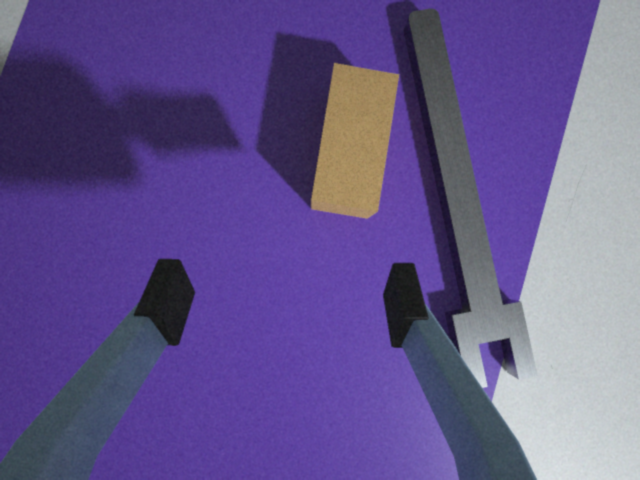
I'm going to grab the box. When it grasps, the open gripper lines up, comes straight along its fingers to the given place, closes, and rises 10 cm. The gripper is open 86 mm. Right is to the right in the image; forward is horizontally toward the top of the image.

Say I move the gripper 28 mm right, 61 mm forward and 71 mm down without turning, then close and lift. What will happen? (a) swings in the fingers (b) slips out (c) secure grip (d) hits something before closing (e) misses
c
